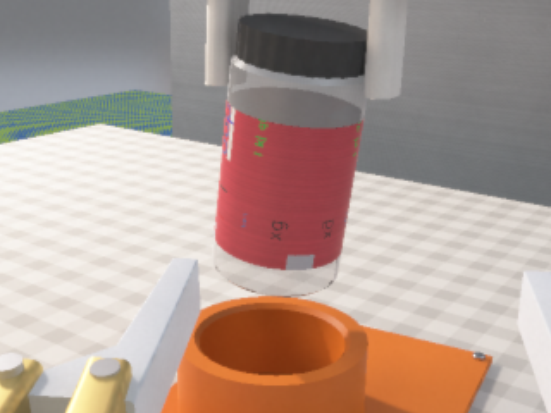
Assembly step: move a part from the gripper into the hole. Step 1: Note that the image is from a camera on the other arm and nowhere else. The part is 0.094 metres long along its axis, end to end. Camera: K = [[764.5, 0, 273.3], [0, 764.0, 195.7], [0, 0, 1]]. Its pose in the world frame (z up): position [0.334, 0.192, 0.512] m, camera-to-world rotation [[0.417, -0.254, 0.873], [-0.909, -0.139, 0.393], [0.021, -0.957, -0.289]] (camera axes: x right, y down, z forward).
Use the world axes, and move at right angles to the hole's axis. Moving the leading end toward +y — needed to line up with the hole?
no
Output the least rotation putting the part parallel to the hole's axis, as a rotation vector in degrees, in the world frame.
[-7, 3, 0]
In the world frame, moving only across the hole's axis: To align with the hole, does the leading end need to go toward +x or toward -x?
-x
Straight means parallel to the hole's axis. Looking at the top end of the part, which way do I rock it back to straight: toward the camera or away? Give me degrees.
Away from the camera, 6°
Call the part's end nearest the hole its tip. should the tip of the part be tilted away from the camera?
no
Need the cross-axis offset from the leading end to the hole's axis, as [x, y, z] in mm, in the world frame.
[-7.0, -2.9, 0.0]
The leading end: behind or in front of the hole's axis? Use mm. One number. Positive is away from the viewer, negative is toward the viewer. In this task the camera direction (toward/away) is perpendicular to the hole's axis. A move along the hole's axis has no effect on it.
7.6
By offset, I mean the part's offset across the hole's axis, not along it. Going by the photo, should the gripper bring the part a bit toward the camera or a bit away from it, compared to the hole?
A bit toward the camera, 7.6 mm.
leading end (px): (274, 267)
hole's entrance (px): (272, 335)
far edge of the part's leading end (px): (275, 242)
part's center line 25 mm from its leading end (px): (282, 209)
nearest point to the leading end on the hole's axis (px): (273, 275)
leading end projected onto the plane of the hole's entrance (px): (273, 326)
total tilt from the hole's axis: 8°
